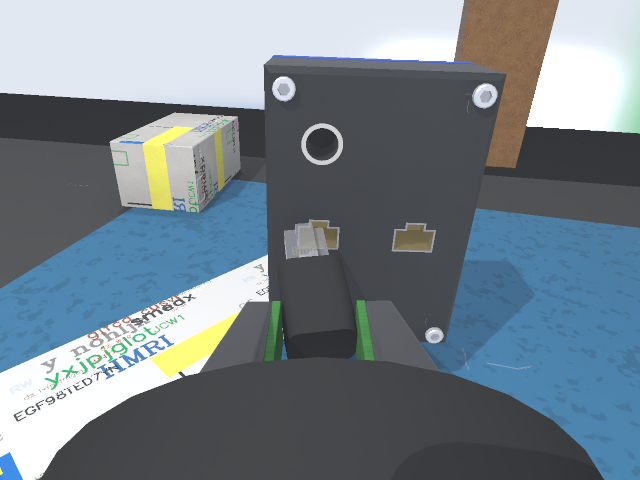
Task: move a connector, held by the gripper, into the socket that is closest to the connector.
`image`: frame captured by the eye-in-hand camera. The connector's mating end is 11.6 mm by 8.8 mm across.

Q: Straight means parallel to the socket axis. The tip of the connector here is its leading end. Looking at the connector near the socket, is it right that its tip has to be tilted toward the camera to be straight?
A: No

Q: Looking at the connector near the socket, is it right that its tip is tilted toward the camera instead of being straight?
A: Yes

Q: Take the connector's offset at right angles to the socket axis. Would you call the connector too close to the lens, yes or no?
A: Yes

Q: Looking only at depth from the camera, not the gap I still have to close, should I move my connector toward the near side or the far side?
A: Toward the far side.

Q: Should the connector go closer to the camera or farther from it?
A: Farther

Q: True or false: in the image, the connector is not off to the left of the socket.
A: False

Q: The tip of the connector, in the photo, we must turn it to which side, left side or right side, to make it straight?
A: right

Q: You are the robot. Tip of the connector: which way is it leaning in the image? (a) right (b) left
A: b
